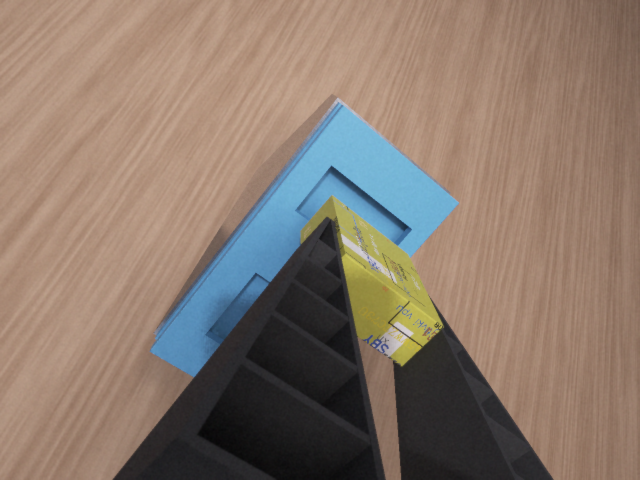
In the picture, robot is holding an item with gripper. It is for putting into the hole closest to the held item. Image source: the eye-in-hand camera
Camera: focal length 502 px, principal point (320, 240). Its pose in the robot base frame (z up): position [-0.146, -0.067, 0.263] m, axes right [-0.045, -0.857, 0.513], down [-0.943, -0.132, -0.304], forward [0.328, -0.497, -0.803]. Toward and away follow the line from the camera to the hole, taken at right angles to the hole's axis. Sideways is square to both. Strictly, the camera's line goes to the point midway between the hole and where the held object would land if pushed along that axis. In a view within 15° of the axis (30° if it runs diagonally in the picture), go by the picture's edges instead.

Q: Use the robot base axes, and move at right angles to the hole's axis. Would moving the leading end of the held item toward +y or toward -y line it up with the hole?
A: -y
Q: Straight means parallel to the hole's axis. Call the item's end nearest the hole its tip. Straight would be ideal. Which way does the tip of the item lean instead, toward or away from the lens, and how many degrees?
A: Toward the lens, 2.8°
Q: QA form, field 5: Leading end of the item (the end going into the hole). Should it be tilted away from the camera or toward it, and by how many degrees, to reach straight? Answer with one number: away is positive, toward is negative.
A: 2.8°
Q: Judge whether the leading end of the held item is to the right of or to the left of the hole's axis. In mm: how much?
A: left, 4.1 mm
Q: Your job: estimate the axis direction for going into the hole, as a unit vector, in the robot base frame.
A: [0.63, -0.34, -0.69]
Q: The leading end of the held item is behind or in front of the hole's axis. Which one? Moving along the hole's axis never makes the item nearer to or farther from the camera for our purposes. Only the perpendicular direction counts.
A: behind
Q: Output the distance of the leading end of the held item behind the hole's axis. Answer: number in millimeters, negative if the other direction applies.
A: +3.1
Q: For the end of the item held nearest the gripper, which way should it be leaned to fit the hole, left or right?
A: right
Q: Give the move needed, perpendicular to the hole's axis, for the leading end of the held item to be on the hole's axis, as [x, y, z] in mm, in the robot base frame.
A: [3.5, -0.8, 3.6]
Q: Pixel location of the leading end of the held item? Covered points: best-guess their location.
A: (354, 242)
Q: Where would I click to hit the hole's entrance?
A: (354, 220)
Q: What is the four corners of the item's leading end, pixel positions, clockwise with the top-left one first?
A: (331, 195), (406, 253), (376, 285), (301, 230)
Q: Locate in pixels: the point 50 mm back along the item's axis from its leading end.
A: (372, 304)
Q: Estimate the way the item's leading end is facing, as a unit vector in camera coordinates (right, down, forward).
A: [-0.05, -0.41, 0.91]
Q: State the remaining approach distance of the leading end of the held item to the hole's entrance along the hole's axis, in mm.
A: 16.6 mm
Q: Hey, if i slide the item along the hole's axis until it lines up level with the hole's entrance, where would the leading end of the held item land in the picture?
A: (349, 229)
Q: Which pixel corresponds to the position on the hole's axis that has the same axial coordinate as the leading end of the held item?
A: (360, 232)
